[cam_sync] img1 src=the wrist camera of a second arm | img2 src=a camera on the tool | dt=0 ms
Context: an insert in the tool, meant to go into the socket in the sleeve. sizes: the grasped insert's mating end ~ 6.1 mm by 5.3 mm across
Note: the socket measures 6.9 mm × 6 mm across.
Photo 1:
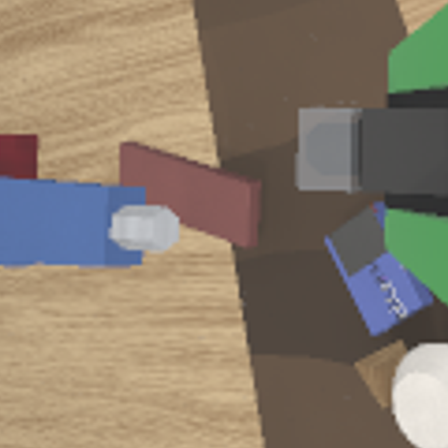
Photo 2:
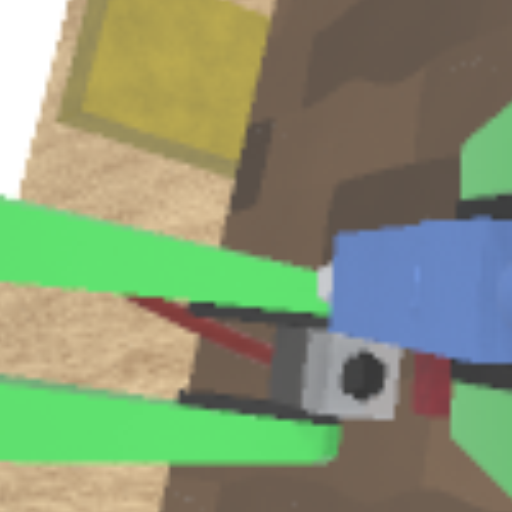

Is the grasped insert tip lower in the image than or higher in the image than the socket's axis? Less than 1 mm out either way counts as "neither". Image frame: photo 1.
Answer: Lower
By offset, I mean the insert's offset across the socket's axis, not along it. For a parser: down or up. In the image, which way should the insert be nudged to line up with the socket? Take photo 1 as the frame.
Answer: up
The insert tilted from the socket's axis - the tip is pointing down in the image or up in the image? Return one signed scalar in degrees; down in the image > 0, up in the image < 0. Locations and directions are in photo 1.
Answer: 0.0
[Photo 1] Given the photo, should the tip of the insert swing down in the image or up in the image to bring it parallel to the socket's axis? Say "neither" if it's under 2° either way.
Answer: neither
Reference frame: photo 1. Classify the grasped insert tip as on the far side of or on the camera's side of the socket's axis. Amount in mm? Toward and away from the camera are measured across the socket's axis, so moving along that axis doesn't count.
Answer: Camera's side, 11 mm
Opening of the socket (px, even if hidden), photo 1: (319, 149)
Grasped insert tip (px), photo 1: (166, 229)
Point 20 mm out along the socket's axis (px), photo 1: (207, 147)
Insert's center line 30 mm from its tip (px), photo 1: (15, 219)
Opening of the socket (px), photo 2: (363, 376)
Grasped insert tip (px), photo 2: (338, 283)
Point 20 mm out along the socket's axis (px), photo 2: (427, 388)
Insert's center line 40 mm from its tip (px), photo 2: (491, 291)
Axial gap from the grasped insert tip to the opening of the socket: 17 mm
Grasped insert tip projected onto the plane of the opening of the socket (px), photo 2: (290, 281)
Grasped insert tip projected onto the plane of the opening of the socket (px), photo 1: (264, 236)
